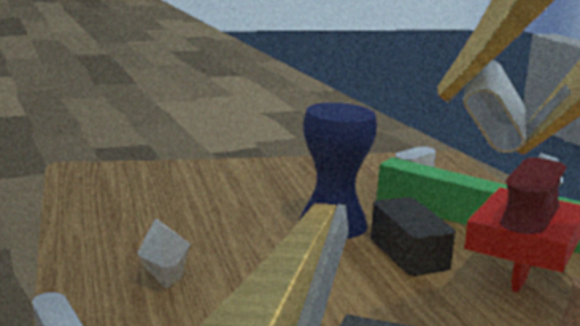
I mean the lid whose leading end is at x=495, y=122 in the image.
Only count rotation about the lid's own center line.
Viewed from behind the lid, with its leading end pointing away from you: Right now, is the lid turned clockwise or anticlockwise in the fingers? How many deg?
21° anticlockwise
